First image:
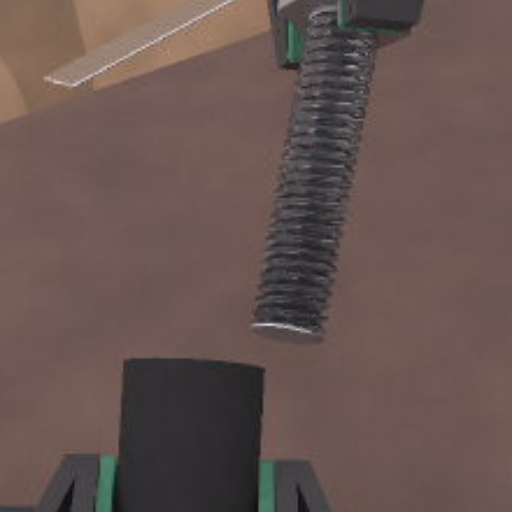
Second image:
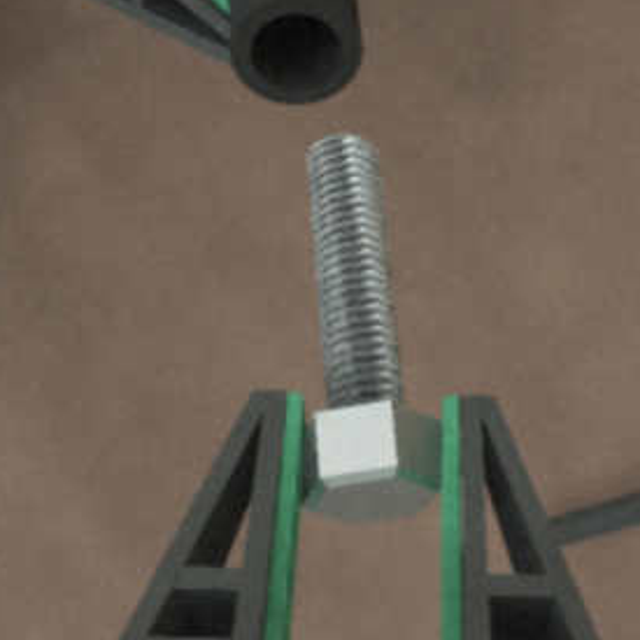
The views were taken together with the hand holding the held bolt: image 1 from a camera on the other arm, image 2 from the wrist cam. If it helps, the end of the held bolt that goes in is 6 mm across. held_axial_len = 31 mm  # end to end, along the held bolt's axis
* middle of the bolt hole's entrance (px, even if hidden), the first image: (194, 365)
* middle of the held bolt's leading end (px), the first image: (286, 336)
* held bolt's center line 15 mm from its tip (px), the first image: (321, 149)
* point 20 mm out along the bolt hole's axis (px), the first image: (209, 92)
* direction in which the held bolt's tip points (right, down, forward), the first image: [-0.19, 0.98, -0.04]
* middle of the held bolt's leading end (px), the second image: (342, 155)
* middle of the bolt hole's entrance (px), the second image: (296, 53)
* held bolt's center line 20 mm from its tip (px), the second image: (362, 369)
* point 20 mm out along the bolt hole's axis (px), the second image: (310, 246)
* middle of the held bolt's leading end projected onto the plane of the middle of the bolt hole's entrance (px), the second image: (340, 129)
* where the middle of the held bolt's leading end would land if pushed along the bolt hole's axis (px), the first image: (283, 376)
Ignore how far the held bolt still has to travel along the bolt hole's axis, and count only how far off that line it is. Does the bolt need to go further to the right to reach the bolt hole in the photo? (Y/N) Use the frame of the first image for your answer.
N
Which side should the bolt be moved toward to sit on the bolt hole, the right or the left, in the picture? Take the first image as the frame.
left
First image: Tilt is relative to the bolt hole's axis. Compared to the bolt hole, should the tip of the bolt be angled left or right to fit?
Right.
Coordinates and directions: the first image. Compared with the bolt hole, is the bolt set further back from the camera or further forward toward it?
Further back
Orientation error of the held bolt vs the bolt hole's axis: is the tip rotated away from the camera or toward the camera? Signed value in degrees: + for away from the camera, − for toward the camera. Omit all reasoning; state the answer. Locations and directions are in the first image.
-2
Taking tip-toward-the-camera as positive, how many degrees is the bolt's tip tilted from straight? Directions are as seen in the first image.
2 degrees
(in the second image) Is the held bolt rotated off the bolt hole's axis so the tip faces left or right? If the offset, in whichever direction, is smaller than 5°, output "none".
none
